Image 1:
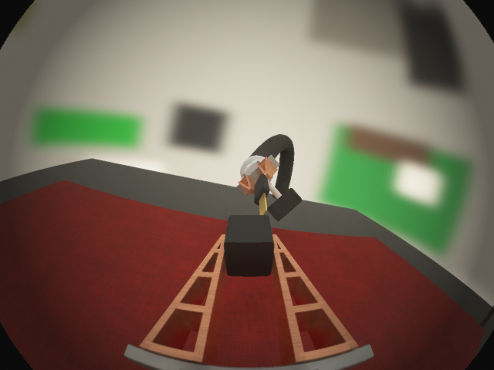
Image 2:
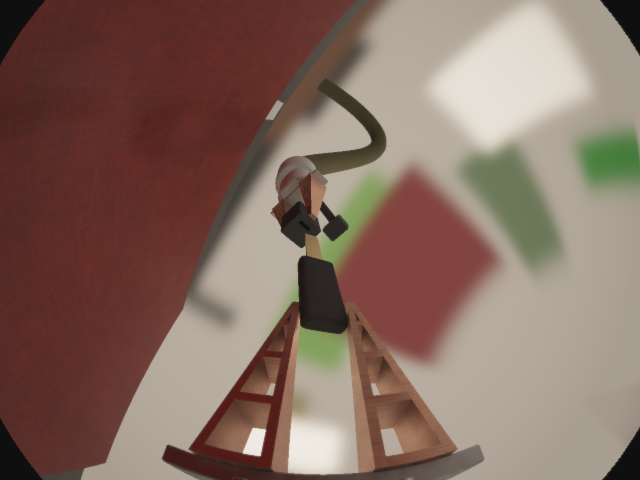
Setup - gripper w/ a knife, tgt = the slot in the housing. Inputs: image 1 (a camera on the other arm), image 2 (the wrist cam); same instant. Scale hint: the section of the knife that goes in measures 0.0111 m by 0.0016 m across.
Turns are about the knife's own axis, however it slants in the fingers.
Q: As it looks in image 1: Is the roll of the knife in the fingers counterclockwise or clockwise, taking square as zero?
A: Counterclockwise
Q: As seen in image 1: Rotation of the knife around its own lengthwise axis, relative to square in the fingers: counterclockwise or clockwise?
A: Counterclockwise
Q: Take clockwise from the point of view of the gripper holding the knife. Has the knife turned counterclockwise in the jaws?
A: No
